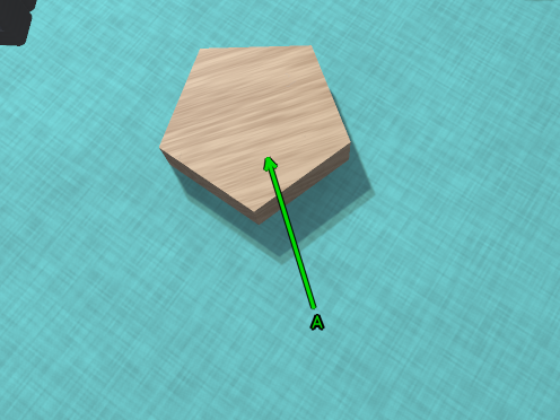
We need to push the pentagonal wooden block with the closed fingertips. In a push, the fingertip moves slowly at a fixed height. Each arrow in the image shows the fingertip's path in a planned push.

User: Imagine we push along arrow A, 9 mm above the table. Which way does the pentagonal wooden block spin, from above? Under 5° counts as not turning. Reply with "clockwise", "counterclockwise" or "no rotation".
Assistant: no rotation
